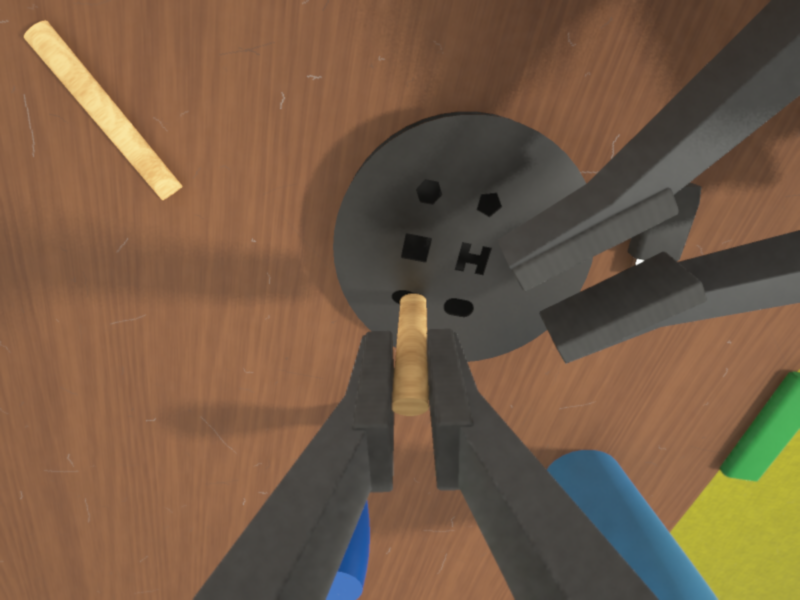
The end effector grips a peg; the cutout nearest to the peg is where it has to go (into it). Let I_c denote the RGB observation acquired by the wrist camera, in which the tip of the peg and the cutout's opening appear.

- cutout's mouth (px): [404, 297]
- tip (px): [413, 301]
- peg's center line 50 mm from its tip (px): [410, 379]
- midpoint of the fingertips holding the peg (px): [410, 357]
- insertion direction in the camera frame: [0.01, -0.46, 0.89]
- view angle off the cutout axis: 26.9°
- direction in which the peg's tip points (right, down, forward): [0.04, -0.45, 0.89]
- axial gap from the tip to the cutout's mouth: 2.1 mm
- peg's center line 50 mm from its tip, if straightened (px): [416, 380]
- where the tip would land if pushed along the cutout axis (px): [413, 298]
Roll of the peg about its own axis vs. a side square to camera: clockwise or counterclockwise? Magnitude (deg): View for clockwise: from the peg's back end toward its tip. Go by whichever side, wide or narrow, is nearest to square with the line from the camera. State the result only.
counterclockwise, 3.2°
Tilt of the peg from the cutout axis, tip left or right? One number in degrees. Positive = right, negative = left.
1.9
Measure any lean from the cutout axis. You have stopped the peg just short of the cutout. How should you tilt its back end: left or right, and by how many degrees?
Right, 1.9°
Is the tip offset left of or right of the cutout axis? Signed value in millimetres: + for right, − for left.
3.3
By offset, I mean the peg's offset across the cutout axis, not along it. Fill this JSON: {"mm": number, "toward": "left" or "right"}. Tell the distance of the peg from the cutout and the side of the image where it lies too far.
{"mm": 3.3, "toward": "right"}
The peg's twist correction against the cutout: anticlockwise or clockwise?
The twist correction is clockwise.
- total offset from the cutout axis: 3.3 mm
